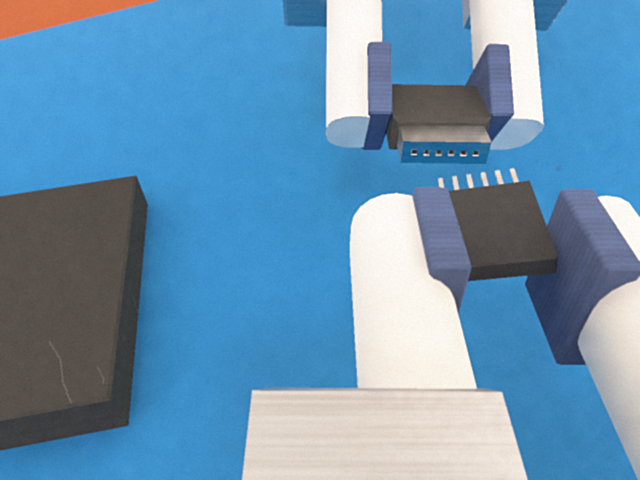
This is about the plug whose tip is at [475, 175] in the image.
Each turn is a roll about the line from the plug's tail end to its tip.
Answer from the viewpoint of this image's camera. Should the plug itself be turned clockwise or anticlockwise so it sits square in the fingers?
Clockwise

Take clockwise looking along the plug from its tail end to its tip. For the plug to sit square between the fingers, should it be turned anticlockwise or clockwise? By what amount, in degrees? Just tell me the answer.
13.2° clockwise

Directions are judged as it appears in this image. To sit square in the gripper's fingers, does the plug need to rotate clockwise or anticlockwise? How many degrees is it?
13.2° clockwise
